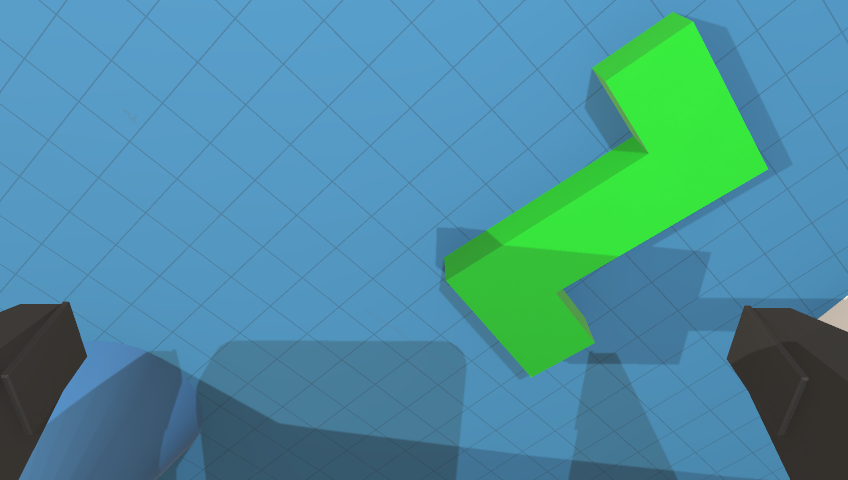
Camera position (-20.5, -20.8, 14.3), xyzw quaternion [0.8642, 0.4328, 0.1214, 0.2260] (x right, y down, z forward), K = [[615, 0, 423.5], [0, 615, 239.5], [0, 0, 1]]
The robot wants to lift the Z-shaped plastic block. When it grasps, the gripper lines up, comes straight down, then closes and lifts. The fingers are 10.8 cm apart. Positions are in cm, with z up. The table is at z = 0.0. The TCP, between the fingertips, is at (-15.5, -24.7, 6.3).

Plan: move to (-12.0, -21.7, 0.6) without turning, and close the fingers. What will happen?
It's held firmly, and lifts cleanly.

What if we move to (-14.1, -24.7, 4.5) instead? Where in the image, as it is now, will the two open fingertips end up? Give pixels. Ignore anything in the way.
(178, 318) and (722, 321)
